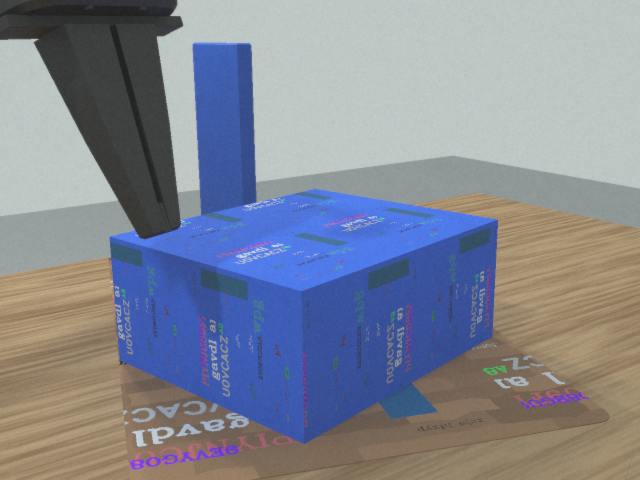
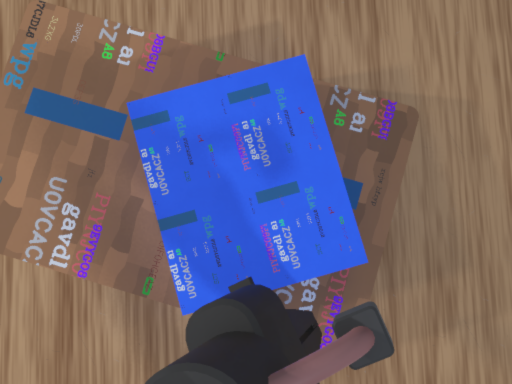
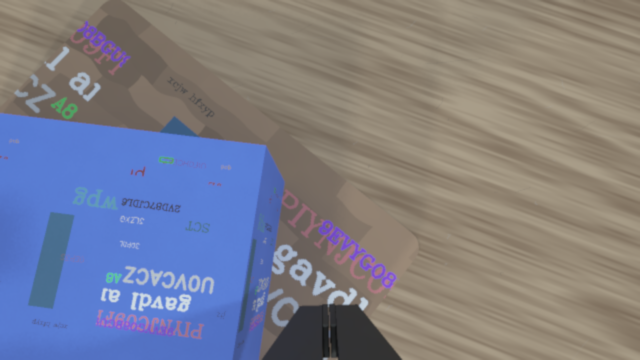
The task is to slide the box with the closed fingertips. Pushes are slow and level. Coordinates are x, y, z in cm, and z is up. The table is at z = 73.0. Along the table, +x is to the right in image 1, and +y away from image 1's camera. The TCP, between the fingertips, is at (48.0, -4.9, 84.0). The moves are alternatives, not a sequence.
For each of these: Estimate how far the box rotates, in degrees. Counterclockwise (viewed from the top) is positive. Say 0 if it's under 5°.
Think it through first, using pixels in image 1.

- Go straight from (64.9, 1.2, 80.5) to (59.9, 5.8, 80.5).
Center of mass: (310, 289)
Path: (470, 262) to (380, 242)
Looking along the push, its line passes 2.8 cm right of the center of mass.
Pushing on the right turns it counterclockwise.
Answer: 12

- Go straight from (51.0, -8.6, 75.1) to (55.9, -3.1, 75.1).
Center of mass: (310, 289)
Path: (219, 428) to (318, 379)
Looking along the push, its line passes 6.6 cm right of the center of mass.
Pushing on the right turns it counterclockwise.
Answer: 10
